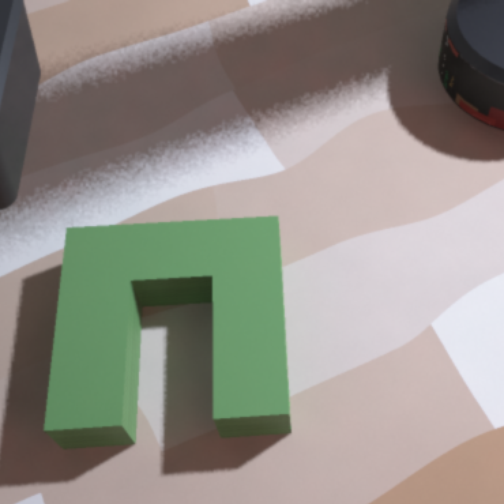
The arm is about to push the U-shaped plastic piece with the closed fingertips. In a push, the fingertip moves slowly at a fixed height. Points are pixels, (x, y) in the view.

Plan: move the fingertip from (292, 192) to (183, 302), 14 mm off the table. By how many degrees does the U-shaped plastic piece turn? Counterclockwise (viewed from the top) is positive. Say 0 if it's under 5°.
-13
